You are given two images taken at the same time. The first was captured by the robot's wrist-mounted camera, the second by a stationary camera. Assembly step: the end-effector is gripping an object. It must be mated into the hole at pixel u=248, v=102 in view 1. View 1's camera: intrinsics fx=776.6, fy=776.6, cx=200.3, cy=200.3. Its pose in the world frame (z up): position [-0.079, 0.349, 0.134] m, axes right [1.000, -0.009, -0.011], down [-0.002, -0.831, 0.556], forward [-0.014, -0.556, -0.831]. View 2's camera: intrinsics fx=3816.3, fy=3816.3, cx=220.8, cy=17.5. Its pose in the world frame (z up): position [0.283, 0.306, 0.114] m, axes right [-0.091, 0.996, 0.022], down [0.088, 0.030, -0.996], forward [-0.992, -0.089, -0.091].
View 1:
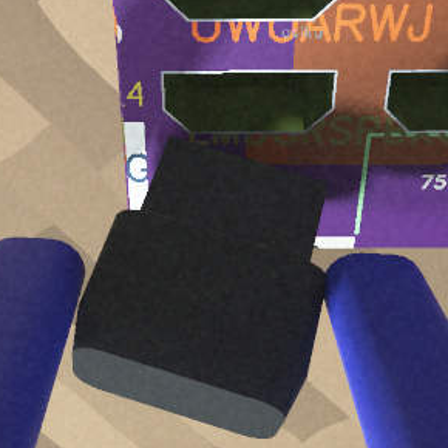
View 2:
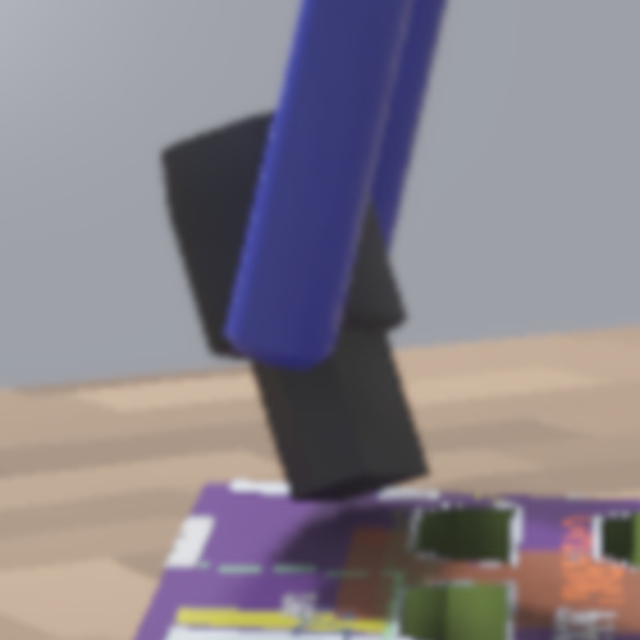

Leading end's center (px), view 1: (243, 176)
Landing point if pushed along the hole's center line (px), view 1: (242, 163)
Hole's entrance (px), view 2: (464, 533)
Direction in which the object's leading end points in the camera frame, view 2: [0.29, 0.94, -0.21]
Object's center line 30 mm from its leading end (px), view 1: (186, 357)
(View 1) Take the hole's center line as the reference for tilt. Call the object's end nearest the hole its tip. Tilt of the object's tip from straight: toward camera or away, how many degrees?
Toward, 19°
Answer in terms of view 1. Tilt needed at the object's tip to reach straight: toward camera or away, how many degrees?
Away, 19°
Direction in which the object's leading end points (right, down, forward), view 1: [0.27, -0.78, 0.56]
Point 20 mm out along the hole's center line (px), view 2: (470, 324)
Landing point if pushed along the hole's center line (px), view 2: (357, 527)
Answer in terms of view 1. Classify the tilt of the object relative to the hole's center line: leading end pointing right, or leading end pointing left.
Right
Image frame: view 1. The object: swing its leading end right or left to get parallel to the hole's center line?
Left
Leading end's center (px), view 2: (358, 489)
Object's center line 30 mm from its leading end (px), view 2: (267, 191)
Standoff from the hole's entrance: 3.7 mm
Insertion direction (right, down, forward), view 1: [0.01, -0.56, 0.83]
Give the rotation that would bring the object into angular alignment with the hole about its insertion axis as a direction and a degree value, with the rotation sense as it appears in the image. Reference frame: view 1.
anticlockwise 10 deg
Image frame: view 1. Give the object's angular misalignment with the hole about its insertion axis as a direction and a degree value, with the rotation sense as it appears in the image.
clockwise 10 deg
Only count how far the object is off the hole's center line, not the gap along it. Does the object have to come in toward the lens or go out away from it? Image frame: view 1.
in
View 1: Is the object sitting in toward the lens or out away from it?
out
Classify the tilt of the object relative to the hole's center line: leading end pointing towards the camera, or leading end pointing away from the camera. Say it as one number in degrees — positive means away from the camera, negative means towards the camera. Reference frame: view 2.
-17
